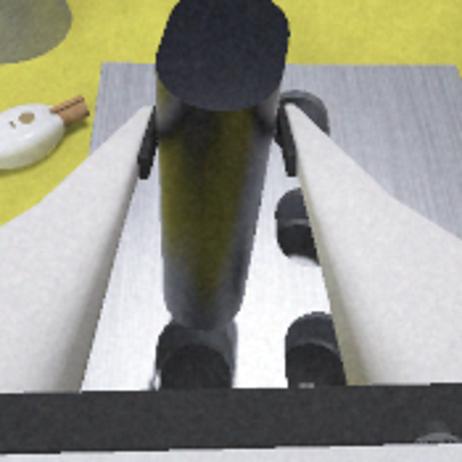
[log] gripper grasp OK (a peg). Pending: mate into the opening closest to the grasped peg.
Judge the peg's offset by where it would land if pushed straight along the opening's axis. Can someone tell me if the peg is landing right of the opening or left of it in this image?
It's landing right of it.

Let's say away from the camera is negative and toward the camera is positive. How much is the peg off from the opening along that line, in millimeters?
-13.8 mm

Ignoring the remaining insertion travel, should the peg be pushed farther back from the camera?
No.

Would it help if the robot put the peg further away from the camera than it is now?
No

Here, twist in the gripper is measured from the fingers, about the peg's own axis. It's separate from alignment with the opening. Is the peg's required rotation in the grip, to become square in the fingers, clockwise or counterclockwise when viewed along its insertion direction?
Counterclockwise

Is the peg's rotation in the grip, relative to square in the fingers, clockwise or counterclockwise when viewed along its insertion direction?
Clockwise

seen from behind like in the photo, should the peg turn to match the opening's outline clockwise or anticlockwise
anticlockwise

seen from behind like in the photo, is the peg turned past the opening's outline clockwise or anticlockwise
clockwise

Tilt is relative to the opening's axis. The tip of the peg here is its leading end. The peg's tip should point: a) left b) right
b

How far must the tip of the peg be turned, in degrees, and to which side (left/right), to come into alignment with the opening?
2 degrees, right

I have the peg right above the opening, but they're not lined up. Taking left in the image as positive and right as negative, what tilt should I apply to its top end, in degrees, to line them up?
2°
